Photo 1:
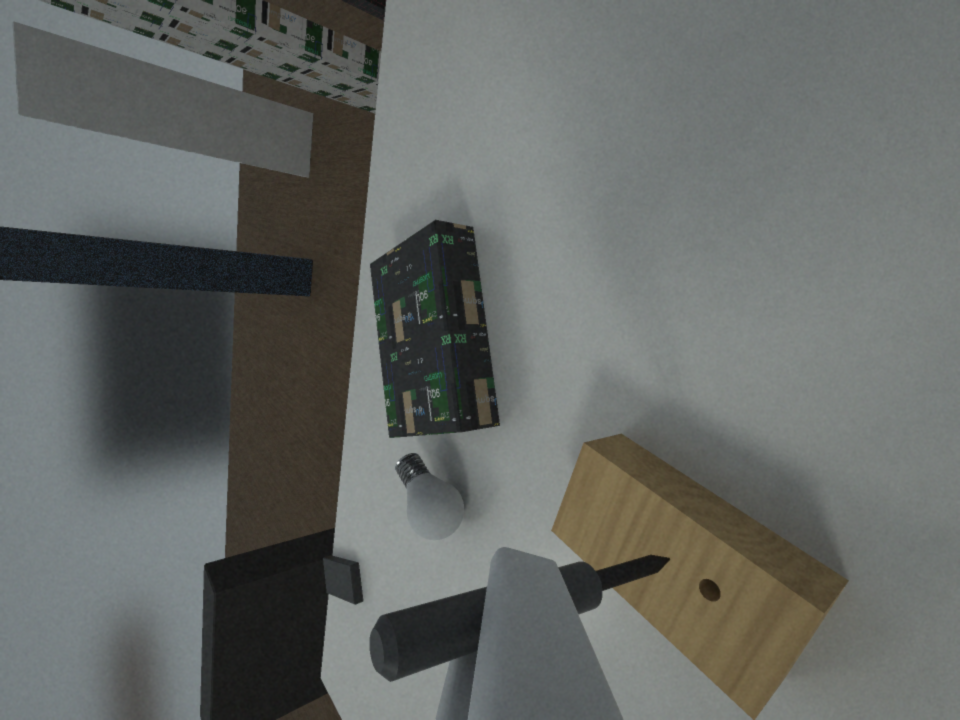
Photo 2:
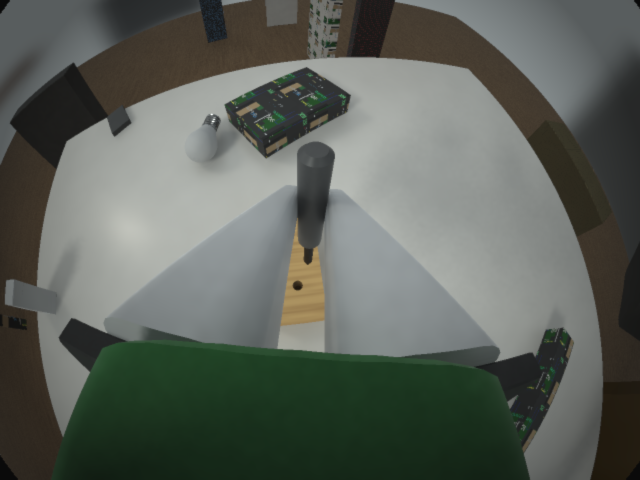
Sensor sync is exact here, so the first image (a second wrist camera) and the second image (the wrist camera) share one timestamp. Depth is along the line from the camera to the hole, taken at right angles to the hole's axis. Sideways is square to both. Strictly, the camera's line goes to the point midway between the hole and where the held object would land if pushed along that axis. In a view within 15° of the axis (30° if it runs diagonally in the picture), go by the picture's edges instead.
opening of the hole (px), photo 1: [709, 590]
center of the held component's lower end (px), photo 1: [669, 558]
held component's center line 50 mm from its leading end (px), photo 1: [540, 599]
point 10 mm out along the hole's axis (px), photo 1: [694, 602]
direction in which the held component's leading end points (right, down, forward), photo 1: [0.83, 0.04, 0.56]
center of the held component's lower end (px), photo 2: [307, 264]
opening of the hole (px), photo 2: [297, 285]
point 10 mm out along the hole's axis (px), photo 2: [297, 283]
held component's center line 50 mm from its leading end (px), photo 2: [310, 221]
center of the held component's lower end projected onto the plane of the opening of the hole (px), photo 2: [307, 268]
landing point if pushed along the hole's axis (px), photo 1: [688, 547]
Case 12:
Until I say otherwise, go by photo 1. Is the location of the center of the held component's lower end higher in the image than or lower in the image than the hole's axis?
higher
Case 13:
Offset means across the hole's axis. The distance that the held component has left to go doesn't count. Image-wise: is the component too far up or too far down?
Too far up
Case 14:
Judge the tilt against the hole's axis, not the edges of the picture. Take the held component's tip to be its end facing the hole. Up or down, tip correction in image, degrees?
Up 8.0°
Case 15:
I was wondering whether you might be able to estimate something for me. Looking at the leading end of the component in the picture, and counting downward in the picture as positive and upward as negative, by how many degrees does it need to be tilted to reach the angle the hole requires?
-8.0°
